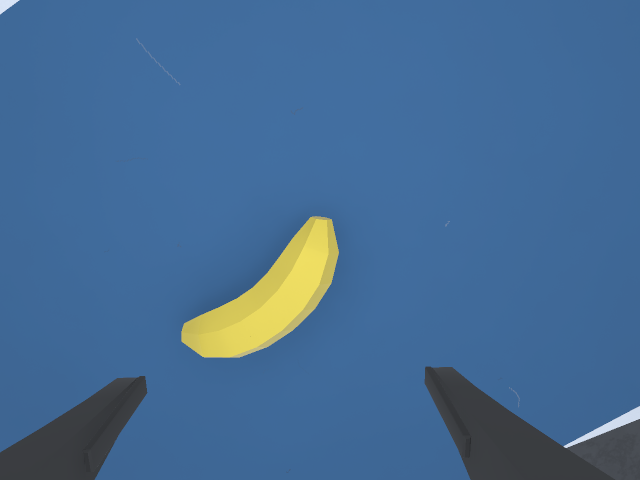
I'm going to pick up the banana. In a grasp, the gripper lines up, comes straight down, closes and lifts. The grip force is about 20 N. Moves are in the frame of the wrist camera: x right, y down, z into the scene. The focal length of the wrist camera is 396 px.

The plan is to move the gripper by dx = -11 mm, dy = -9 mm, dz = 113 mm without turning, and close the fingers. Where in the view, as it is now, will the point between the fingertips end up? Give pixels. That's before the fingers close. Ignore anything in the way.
[284, 292]

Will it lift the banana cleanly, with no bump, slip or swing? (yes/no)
yes

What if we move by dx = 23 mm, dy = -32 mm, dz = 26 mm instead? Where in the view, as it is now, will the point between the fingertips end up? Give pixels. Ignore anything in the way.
[359, 260]

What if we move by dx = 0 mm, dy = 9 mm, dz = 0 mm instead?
[286, 410]

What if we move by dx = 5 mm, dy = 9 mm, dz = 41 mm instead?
[309, 365]

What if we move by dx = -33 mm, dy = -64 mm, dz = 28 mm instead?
[198, 167]
